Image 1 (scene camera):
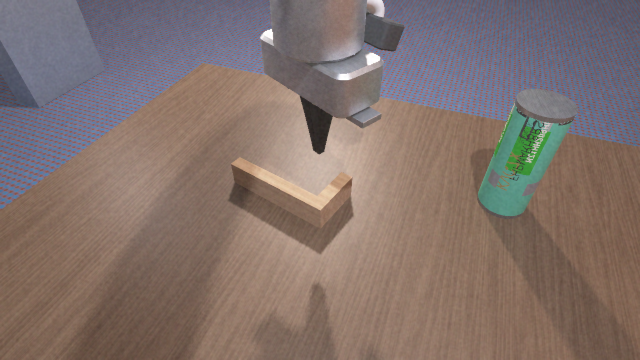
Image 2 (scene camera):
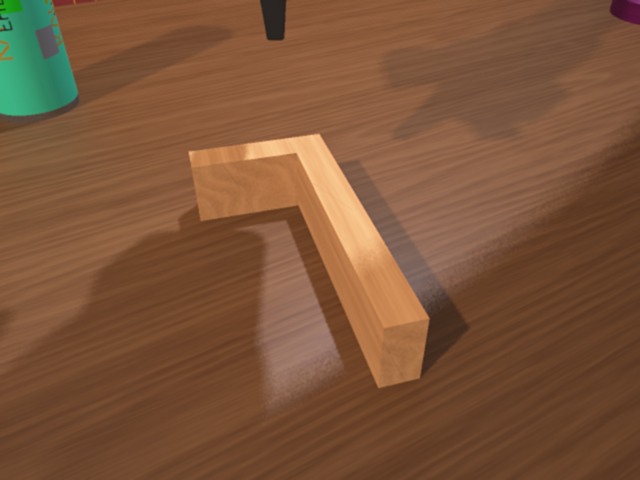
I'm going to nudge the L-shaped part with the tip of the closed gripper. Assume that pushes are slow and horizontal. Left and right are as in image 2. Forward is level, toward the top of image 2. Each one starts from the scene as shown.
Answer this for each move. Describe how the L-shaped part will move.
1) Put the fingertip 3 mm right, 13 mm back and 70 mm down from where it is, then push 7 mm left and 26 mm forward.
It slides along with almost no turn.
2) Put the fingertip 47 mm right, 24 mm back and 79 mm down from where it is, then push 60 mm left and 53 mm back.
It slides, and turns clockwise by about 40° (seen from above).
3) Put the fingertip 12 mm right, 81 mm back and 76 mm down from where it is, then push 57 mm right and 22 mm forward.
It slides, and turns counterclockwise by about 35° (seen from above).
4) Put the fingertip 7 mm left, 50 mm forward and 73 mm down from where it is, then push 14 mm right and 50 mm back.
It slides along with almost no turn.
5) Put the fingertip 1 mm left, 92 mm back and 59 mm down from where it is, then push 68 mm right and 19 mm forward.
It slides, and turns counterclockwise by about 25° (seen from above).
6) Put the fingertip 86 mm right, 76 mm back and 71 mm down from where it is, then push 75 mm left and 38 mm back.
It slides, and turns clockwise by about 25° (seen from above).
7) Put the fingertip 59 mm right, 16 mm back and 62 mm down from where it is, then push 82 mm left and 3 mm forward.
It slides, and turns counterclockwise by about 30° (seen from above).
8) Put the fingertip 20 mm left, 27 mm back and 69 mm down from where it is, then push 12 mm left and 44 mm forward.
It slides, and turns clockwise by about 15° (seen from above).
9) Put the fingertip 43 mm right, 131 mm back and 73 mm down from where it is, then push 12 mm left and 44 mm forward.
It slides along with almost no turn.
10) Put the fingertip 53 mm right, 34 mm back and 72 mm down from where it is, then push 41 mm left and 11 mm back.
It slides, and turns clockwise by about 20° (seen from above).
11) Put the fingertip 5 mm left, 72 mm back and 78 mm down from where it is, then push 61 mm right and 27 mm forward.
It slides, and turns counterclockwise by about 30° (seen from above).
